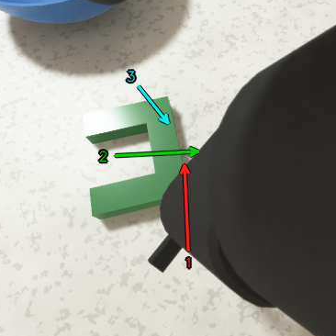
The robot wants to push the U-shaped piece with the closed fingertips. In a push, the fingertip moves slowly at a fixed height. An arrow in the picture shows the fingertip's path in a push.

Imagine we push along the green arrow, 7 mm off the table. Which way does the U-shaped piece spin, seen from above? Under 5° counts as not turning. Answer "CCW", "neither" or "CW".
neither
